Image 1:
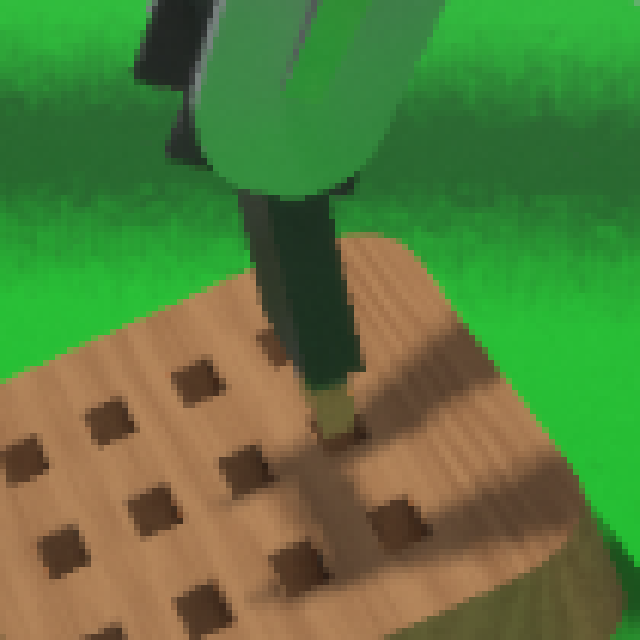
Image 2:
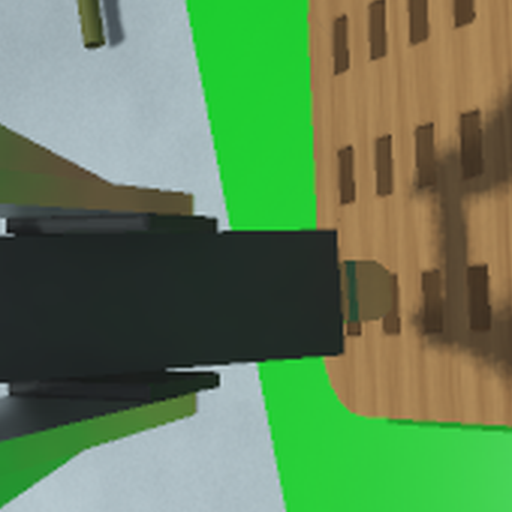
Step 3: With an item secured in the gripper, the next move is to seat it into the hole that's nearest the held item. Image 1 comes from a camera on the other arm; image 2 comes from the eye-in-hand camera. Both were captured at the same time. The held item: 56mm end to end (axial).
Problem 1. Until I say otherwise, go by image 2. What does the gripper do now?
Tilt the item's rear end 9 degrees away from the viewer, pivoting on its leading end. Move the item 1.0 mm toward the bottom of the picture and 1.7 mm toward the viewer. Then push it straight in.
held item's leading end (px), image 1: (330, 422)
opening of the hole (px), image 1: (396, 522)
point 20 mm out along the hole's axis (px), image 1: (312, 324)
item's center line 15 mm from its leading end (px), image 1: (296, 263)
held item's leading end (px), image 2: (384, 290)
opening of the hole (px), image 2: (476, 297)
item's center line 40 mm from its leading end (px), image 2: (44, 307)
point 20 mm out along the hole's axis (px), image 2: (312, 301)
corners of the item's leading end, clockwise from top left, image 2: (376, 272), (389, 270), (391, 308), (379, 309)
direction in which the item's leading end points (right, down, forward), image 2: [0.85, -0.03, 0.53]
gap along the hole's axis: 10.4 mm
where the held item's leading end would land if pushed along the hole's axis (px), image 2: (467, 288)
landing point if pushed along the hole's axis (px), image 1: (373, 523)
